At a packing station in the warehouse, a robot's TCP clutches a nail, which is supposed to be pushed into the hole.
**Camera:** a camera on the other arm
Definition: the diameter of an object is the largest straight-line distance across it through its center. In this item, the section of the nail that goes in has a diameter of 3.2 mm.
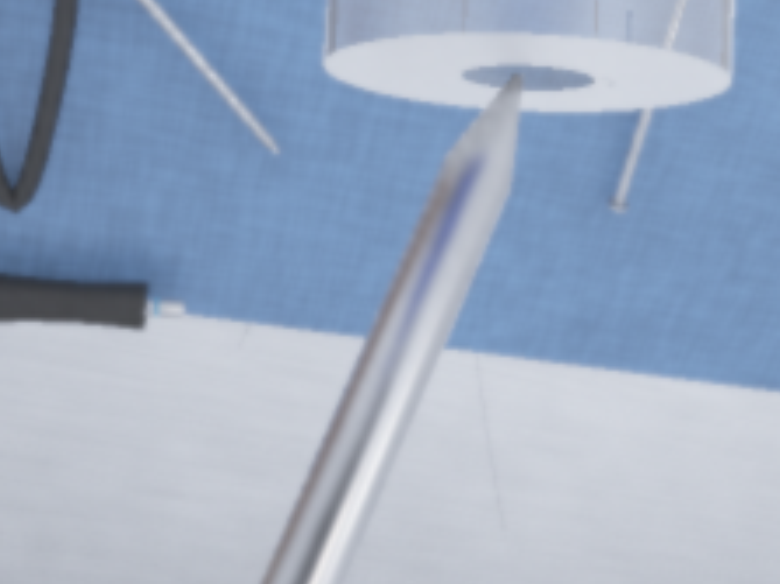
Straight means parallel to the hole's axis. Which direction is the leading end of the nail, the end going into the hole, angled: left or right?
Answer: right

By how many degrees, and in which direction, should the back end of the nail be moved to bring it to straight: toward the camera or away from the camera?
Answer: 7°, away from the camera

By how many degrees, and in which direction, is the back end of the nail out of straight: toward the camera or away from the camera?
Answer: 7°, toward the camera

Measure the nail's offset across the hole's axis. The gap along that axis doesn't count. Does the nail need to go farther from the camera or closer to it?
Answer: Farther from the camera, by 1.6 mm.

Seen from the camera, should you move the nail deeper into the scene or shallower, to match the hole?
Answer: Deeper
